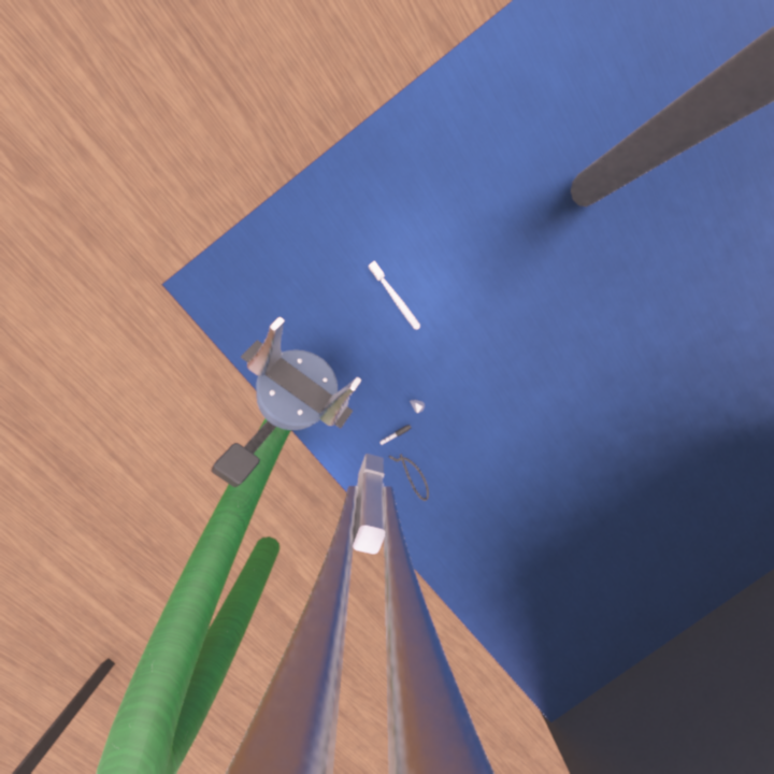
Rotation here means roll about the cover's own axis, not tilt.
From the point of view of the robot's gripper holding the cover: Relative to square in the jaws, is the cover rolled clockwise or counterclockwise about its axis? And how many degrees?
clockwise, 16 degrees

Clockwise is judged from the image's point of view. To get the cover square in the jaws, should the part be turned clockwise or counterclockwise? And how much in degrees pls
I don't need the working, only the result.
counterclockwise, 16 degrees

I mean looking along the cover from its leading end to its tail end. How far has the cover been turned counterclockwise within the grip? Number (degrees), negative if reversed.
16

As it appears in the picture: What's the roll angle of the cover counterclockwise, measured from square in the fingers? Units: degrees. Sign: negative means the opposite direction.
-16
